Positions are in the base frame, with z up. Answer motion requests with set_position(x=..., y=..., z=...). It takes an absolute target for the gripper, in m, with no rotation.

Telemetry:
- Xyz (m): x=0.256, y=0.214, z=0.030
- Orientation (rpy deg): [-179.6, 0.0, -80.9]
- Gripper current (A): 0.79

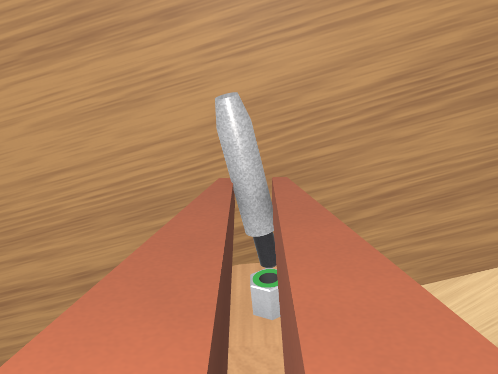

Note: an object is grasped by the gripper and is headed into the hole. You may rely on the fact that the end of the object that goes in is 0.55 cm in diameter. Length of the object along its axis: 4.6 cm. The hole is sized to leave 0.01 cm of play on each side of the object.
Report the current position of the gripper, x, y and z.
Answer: x=0.256, y=0.214, z=0.030

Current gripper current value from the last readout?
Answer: 0.79 A
